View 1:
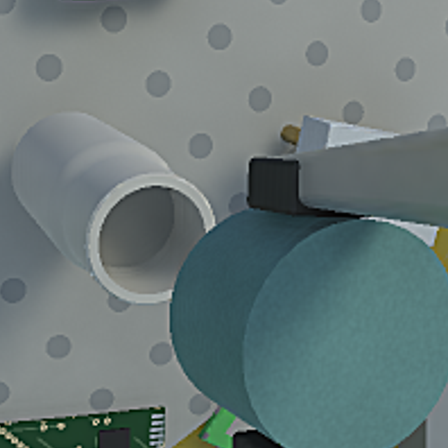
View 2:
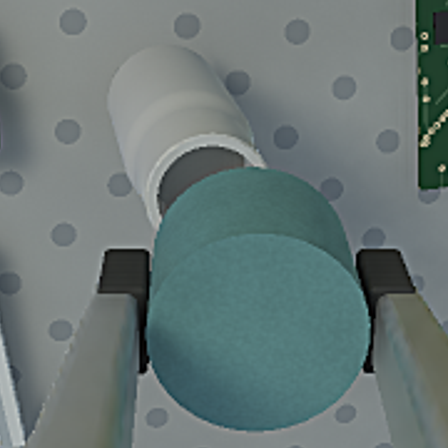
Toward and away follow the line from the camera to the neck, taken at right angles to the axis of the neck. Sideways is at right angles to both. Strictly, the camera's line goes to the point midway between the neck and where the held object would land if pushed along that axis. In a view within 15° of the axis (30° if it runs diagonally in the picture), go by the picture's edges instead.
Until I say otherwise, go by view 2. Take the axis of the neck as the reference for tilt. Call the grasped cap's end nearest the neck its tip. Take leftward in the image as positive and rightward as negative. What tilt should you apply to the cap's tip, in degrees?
8°

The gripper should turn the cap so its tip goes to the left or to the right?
So the tip goes to the left.

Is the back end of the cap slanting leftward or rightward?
It slants leftward.

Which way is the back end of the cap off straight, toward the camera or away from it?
Toward the camera, by 4°.

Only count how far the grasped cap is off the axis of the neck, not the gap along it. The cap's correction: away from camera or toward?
Away from the camera.

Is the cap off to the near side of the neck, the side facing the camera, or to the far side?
near

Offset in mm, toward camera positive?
4.6 mm
